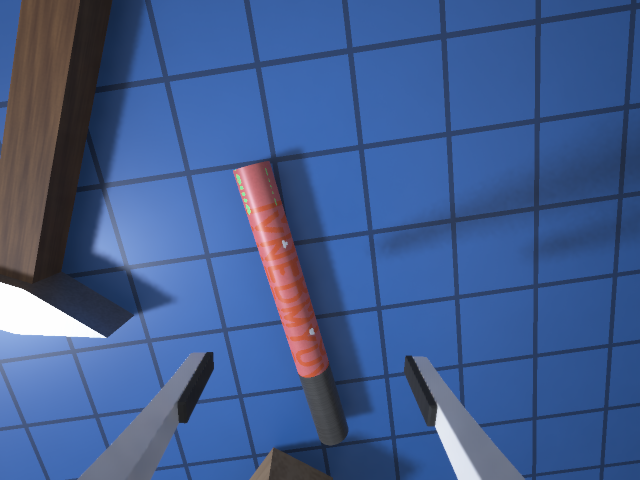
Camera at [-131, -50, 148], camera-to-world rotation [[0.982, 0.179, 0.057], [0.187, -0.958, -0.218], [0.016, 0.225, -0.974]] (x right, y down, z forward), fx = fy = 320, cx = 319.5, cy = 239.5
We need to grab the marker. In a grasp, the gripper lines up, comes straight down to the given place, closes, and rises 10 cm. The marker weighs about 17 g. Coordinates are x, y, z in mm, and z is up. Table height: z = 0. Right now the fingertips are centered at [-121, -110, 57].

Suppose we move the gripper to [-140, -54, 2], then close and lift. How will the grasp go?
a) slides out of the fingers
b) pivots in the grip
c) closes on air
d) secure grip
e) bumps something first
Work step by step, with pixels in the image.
Open fingertips: [223, 170] and [360, 174]
Their height above the table: 2 mm
Way in: clear.
The fingers overlap it by 14 mm from their tips.
Width at the pads: 16 mm
Once gripped, the pads press on it about 10° from head-on.
Weight: about 17 g
Center of mass: [296, 313], 68 mm horizontally from the middle of where it's gripped
The pads can hold that.
Answer: d
